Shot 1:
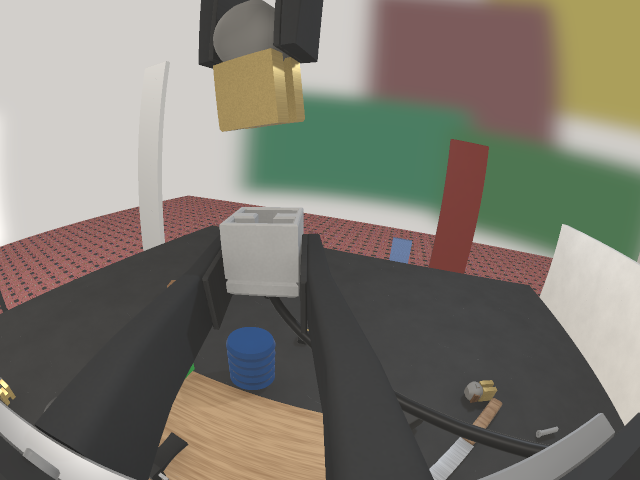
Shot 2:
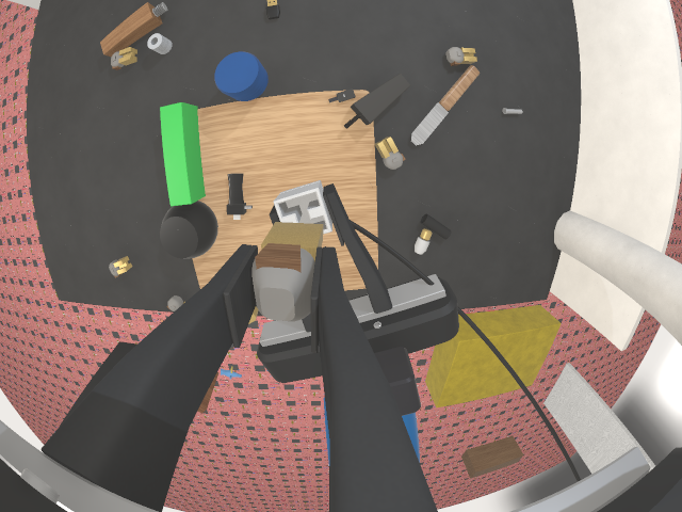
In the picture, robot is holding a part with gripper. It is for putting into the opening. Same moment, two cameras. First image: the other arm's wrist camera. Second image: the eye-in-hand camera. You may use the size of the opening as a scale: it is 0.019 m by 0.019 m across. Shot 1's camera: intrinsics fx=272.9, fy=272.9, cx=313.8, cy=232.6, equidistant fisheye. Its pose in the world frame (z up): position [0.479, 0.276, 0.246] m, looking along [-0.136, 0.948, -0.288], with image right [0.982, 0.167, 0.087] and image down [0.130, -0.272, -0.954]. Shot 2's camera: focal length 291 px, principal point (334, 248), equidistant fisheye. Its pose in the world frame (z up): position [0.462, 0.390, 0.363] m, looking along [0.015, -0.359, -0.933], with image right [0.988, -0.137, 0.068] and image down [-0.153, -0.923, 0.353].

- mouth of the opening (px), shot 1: (265, 214)
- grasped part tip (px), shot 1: (264, 125)
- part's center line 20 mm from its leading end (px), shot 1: (257, 61)
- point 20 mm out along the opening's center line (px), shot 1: (264, 151)
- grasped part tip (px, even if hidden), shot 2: (299, 243)
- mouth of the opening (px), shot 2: (302, 216)
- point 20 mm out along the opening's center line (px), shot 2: (298, 230)
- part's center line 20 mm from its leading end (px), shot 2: (289, 270)
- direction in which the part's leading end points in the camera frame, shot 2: [0.07, -0.48, 0.87]
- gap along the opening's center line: 28 mm
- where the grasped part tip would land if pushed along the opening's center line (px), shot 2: (306, 222)
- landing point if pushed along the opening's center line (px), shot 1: (265, 216)

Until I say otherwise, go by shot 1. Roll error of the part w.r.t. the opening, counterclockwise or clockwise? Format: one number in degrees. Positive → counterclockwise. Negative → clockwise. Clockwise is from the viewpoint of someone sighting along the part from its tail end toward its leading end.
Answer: -18

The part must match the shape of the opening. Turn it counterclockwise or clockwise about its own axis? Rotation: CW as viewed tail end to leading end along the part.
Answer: counterclockwise

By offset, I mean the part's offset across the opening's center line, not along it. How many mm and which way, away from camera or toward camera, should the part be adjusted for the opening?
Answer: 3 mm away from the camera.

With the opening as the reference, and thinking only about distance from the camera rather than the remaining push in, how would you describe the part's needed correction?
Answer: Further from the camera

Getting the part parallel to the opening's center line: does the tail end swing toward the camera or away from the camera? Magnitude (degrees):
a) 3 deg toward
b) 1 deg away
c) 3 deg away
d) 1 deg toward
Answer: c

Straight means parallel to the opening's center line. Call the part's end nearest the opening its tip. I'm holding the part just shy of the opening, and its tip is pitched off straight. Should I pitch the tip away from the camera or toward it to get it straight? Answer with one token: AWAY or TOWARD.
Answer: TOWARD
